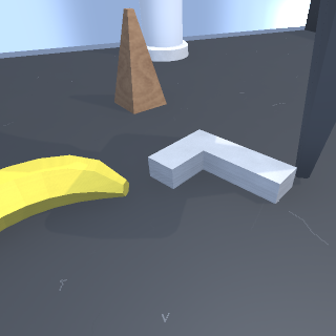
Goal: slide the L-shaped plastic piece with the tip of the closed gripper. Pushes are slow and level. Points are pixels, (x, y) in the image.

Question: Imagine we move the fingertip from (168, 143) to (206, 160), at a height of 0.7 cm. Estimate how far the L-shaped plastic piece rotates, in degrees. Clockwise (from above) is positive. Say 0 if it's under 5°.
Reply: 0
